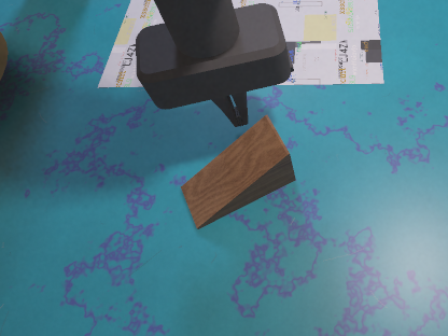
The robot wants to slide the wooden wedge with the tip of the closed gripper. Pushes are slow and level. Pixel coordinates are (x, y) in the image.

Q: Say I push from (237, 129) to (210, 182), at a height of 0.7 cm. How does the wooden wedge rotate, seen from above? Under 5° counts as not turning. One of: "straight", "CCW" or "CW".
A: CCW
